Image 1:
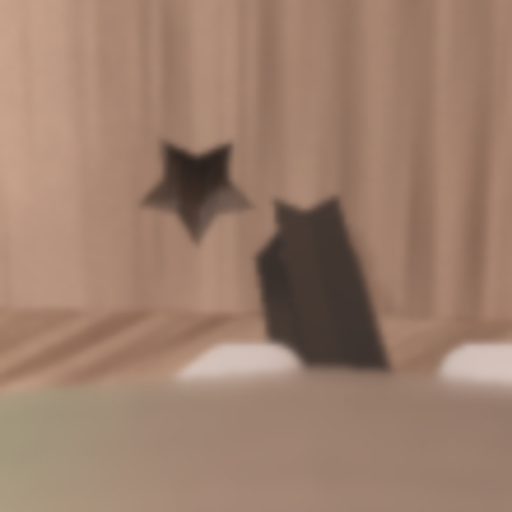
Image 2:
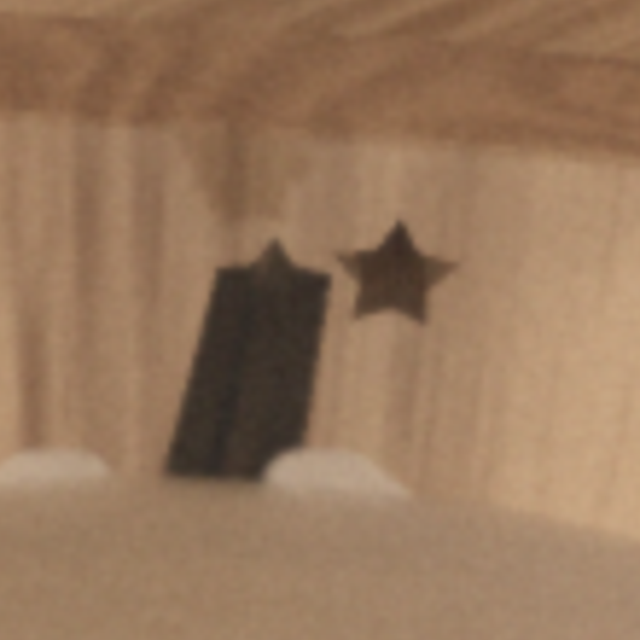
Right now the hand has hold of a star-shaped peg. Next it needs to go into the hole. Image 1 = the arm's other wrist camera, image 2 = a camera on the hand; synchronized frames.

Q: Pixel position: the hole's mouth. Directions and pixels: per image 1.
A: [196, 188]
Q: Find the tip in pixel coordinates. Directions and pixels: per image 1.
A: [305, 237]
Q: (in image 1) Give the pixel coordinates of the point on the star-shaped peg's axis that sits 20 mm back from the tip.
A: [332, 353]
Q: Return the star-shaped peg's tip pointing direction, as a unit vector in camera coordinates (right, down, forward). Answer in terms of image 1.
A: [-0.13, -0.48, 0.87]
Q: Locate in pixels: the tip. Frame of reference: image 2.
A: [275, 285]
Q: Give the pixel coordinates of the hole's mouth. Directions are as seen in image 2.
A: [394, 277]
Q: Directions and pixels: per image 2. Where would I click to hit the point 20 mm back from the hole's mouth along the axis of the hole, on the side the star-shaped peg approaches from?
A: [397, 443]
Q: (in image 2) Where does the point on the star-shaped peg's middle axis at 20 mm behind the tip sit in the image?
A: [238, 458]
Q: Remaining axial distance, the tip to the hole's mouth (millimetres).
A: 5 mm
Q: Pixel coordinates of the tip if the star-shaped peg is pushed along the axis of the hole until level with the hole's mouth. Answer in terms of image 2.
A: [278, 247]
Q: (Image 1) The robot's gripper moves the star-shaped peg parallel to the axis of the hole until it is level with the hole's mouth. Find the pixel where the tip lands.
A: [304, 212]
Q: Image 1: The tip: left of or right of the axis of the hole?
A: Right
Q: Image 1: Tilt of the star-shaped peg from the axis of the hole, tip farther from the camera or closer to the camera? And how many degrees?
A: 0°
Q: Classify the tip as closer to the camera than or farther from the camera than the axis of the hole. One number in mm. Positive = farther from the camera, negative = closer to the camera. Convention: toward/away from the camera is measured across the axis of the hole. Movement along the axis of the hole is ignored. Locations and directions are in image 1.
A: 1
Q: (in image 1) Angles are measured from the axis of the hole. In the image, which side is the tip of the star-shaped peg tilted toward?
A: Left
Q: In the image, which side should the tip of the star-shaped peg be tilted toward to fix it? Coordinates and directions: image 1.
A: Right
